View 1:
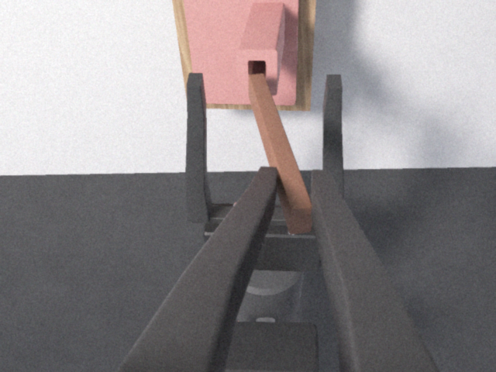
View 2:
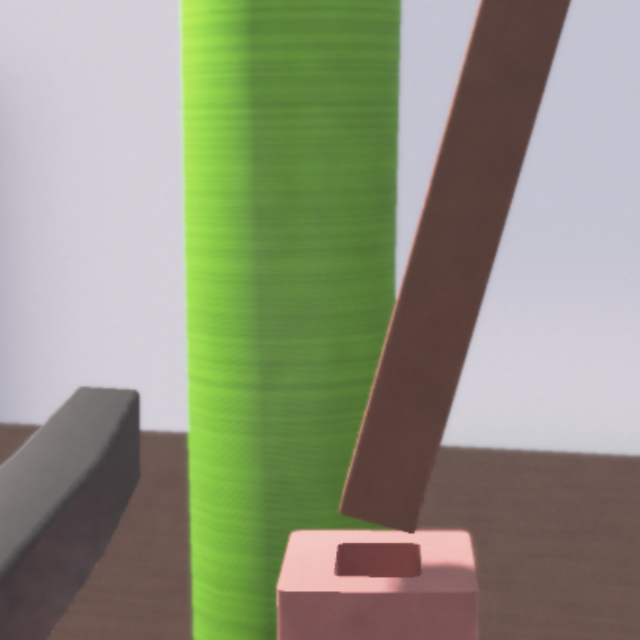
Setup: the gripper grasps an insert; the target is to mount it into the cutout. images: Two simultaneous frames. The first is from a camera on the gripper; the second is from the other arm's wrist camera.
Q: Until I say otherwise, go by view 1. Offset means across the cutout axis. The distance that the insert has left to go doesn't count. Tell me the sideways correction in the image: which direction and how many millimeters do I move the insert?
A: Left, 0.8 mm
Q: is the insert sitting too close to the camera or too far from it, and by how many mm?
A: too far from the camera, 3.0 mm
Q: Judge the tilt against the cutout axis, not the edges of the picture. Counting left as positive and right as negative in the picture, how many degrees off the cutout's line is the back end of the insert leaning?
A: -16°
